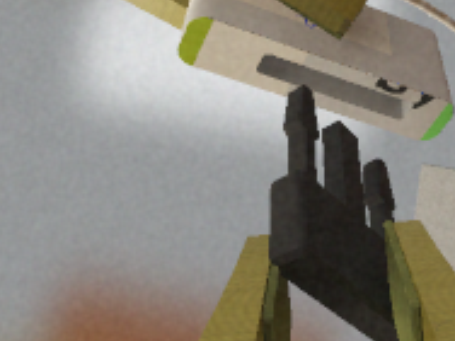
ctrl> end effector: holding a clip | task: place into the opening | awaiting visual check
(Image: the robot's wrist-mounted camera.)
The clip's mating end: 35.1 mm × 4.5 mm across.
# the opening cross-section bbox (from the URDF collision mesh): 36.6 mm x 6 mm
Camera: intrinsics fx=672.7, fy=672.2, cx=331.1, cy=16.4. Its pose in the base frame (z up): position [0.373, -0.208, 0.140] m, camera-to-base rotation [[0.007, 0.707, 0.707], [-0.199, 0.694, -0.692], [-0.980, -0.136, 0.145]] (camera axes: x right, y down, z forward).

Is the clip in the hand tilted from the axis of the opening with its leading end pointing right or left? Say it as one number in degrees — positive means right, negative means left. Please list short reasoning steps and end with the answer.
Leading end at [339, 131]
30 mm back along its center line: [349, 256]
If it were straight, that would be at [345, 253]
The difference has a component of 4.6 px right
At about 5.6 px/mm, that's 4.6 / 5.6 = 0.8 mm
Its back end leans asin(0.8 / 30) = 2° that way, so its leading end points left
So: -2
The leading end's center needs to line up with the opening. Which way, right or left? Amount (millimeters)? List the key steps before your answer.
Leading end at [339, 131], opening at [336, 88]
Gap along the axis ≈ 9.5 mm
Pushed straight in, it lands at [338, 101]
Its miss has a component of 1.3 px right
Scale that way ≈ 4.47 px/mm
Offset = 1.3 / 4.47 = 0.3 mm
So: 0.3 mm left
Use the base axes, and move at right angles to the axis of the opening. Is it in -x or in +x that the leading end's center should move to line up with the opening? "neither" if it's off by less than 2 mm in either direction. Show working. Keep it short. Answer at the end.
Move right ≈ -0.3 mm, along [-0.03, -0.23, -0.97]
Move away from the camera ≈ -3.9 mm, along [0.99, 0.15, -0.06]
x: -0.3 × -0.03 + -3.9 × 0.99 = -3.9 mm
So: -x
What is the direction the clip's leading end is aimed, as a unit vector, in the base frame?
[0.13, -0.96, 0.25]
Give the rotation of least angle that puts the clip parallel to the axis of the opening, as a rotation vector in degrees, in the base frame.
[2, 1, 1]
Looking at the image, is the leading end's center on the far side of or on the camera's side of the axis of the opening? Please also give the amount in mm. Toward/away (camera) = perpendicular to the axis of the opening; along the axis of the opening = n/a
3.9 mm to the far side
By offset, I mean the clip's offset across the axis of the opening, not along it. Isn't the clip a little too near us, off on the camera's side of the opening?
No
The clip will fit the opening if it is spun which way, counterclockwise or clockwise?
counterclockwise
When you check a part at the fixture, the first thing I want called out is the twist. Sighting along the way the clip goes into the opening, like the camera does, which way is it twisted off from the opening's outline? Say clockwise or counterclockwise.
clockwise
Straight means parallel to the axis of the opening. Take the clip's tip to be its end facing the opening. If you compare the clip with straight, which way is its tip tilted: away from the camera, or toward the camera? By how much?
Toward the camera, 2 degrees
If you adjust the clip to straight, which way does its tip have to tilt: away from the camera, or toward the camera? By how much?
Away from the camera, 2 degrees
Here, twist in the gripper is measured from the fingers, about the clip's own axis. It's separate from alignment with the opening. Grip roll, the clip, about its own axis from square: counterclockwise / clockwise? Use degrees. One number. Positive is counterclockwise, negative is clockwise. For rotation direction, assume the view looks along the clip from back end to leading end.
32
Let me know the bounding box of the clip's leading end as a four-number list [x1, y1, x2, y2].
[286, 84, 387, 173]
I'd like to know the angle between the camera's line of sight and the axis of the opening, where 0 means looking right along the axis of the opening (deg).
42
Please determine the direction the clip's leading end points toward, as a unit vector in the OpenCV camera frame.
[-0.05, -0.61, 0.79]
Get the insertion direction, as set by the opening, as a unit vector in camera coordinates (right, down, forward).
[-0.02, -0.59, 0.81]
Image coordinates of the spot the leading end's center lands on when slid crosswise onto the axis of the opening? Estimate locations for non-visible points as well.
[337, 118]
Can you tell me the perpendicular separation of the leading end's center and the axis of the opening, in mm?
3.9
